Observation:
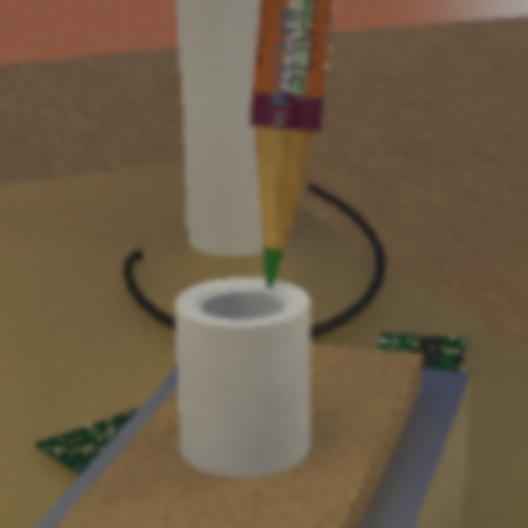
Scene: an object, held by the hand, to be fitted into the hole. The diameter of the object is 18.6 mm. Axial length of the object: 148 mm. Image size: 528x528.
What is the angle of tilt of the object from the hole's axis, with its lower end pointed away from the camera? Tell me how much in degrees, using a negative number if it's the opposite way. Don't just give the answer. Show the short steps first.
If it were straight, the object would be seen about 69° from end-on
It's seen about 81° from end-on
Its top leans 81 - 69 = 12° further from the camera, so its lower end points nearer to the camera
Answer: -12
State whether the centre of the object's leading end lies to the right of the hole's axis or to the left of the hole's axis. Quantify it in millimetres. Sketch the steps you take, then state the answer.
Lower end at (269, 287), hole at (242, 301)
Gap along the axis ≈ 0.4 mm
Pushed straight in, it lands at (269, 288)
Its miss has a component of 27.2 px to the right
Scale that way ≈ 3.96 px/mm
Offset = 27.2 / 3.96 = 6.9 mm
Answer: 6.9 mm right
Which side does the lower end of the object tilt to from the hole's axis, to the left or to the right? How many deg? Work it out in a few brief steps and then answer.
Lower end at (269, 287)
50 mm back along its center line: (288, 91)
If it were straight, that would be at (266, 94)
The difference has a component of 23.3 px to the right
At about 4.03 px/mm, that's 23.3 / 4.03 = 5.8 mm
Its top leans asin(5.8 / 50) = 7° that way, so its lower end points to the left
Answer: 7 degrees left
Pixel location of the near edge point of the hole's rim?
(242, 317)
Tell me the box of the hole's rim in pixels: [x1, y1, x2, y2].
[199, 286, 285, 317]
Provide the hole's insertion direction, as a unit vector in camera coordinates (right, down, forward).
[0.05, 0.96, 0.28]
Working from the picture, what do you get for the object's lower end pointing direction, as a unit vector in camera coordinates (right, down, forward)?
[-0.09, 0.99, 0.09]
